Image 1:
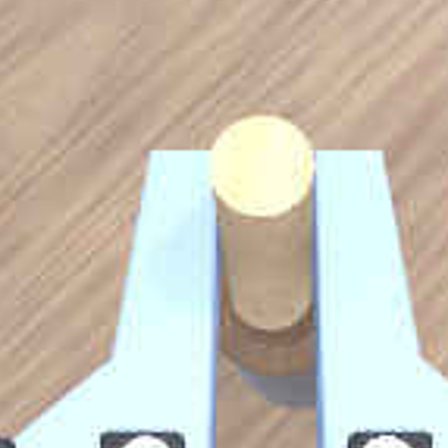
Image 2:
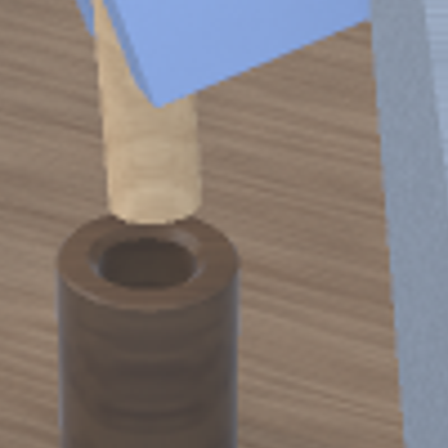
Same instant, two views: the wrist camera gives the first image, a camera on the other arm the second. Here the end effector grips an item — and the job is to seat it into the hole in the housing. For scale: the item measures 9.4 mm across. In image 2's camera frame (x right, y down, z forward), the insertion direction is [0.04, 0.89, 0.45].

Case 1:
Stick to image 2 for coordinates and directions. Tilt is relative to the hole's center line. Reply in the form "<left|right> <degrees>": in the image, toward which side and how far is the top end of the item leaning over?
left 3.7

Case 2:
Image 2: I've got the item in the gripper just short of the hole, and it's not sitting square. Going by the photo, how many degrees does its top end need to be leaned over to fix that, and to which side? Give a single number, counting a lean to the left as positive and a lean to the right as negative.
-3.7°
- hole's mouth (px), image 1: (277, 292)
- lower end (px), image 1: (271, 288)
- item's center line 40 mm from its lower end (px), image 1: (261, 166)
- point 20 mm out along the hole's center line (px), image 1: (254, 248)
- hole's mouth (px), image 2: (147, 256)
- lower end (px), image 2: (155, 202)
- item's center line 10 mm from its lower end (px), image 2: (148, 113)
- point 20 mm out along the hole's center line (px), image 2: (146, 86)
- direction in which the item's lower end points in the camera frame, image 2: [0.10, 0.93, 0.36]
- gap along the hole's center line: 6.2 mm
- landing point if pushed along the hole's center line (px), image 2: (156, 255)
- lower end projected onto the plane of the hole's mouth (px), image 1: (277, 300)
